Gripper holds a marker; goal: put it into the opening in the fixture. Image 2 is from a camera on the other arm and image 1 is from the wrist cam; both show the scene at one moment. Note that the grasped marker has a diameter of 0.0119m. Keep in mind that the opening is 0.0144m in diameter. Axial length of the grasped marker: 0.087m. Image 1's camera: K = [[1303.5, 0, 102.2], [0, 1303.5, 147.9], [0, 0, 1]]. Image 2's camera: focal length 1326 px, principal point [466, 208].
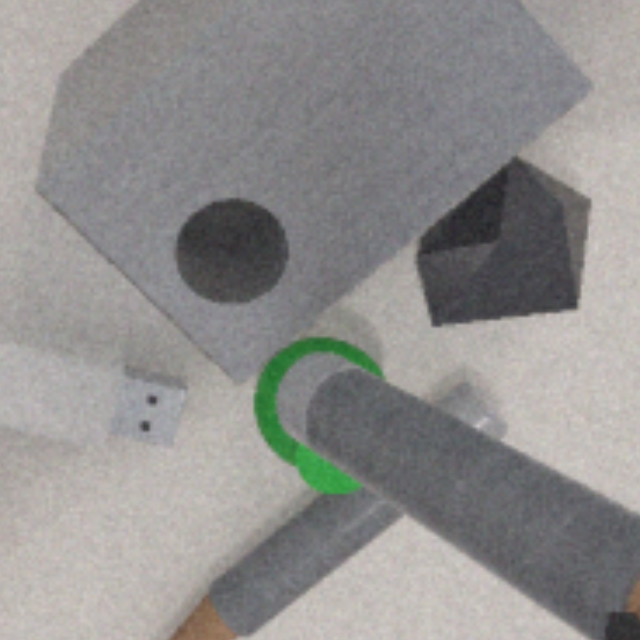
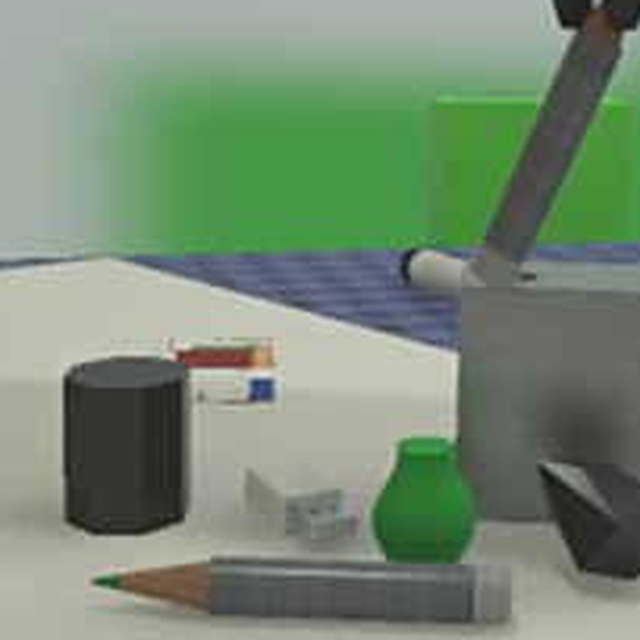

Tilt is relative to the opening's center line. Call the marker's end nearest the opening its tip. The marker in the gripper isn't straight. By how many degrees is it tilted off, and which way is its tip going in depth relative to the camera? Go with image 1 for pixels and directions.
5°, tip away from the camera

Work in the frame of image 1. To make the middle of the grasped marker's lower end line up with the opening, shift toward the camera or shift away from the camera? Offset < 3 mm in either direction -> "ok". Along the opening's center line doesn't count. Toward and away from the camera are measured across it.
Toward

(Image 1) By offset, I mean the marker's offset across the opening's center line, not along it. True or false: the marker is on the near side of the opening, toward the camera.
False

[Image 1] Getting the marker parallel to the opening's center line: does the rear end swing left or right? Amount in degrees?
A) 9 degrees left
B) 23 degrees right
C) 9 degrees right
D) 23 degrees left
D
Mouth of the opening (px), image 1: [231, 252]
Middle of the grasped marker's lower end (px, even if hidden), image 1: [314, 395]
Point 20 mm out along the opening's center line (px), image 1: [244, 320]
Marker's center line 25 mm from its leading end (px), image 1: [424, 461]
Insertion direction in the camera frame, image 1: [0.02, -0.30, 0.95]
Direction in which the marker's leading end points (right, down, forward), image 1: [-0.33, -0.11, 0.94]
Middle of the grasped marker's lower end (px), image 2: [490, 279]
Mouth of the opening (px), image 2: [510, 276]
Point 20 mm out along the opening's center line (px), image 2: [512, 197]
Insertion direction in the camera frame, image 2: [-0.03, 0.99, 0.14]
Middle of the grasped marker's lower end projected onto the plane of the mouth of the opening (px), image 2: [489, 292]
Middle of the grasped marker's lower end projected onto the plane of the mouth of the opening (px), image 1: [311, 384]

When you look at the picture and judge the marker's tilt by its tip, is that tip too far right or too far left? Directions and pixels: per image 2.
The tip is too far left.

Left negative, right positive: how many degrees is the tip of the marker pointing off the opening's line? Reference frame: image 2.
-22°
